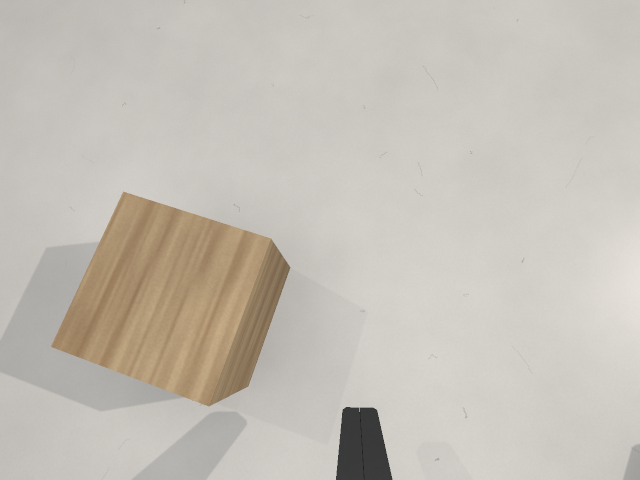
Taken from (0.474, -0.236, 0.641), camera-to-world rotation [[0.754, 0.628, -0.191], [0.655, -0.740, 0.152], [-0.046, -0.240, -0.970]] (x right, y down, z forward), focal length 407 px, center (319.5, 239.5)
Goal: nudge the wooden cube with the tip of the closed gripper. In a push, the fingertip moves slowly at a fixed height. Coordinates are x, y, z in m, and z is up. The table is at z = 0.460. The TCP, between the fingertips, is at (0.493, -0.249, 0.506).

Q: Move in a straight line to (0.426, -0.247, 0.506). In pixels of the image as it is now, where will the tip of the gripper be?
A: (211, 268)

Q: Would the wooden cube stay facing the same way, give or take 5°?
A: No
